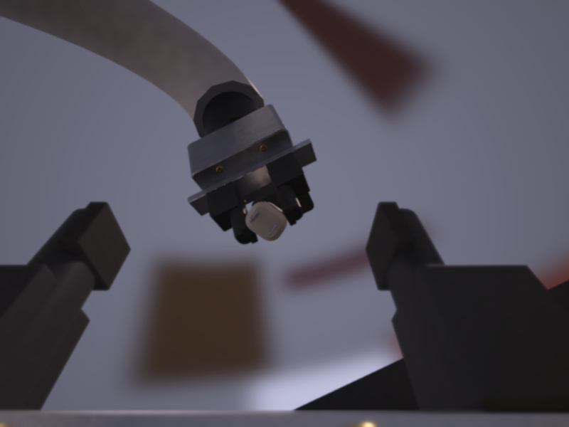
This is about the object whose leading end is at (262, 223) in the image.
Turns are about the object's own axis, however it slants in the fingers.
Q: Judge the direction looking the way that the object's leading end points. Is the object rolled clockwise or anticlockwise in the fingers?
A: clockwise
